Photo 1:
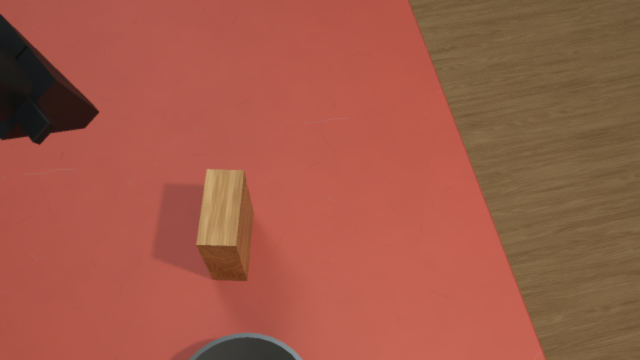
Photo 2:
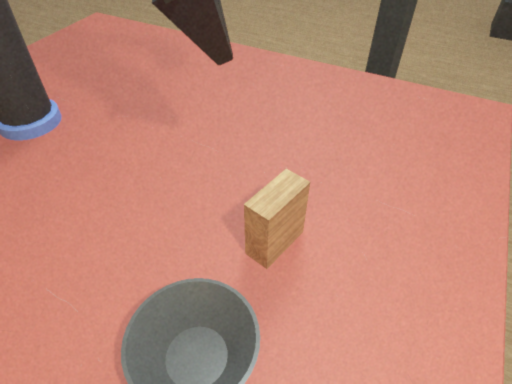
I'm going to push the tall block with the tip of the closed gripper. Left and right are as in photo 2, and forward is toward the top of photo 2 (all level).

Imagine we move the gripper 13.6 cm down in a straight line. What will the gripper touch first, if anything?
Nothing
